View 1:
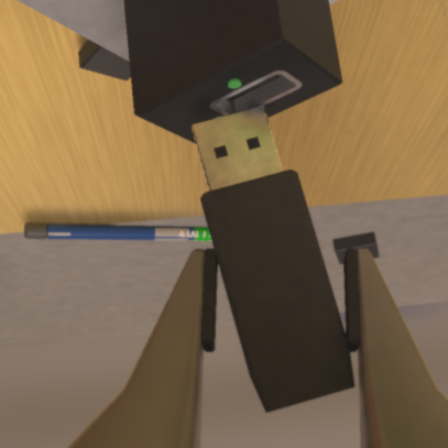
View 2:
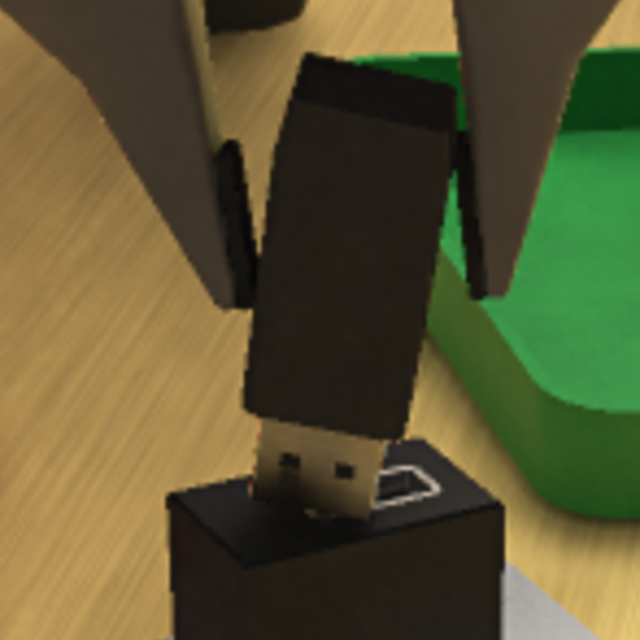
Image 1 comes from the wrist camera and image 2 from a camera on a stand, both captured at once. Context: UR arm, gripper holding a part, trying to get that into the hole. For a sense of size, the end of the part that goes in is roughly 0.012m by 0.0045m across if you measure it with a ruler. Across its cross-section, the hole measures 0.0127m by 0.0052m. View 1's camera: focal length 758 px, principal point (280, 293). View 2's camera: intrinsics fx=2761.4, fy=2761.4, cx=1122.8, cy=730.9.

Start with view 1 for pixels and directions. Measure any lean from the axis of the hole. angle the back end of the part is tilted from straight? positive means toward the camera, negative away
-7.8°
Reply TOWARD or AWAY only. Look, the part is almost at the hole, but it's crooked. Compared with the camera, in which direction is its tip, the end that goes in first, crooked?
TOWARD
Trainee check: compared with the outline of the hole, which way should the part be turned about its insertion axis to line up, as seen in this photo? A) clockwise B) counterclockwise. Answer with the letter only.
B
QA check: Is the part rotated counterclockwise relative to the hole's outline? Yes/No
No
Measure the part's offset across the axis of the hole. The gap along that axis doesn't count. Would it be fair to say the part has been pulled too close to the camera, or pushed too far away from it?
pushed
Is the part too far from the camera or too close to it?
Too far from the camera, by 4.1 mm.
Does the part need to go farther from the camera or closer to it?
Closer to the camera, by 4.1 mm.
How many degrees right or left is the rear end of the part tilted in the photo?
8.4° right.
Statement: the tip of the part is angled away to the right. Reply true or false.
false
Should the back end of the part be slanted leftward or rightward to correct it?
It should be slanted leftward.
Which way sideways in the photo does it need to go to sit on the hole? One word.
right
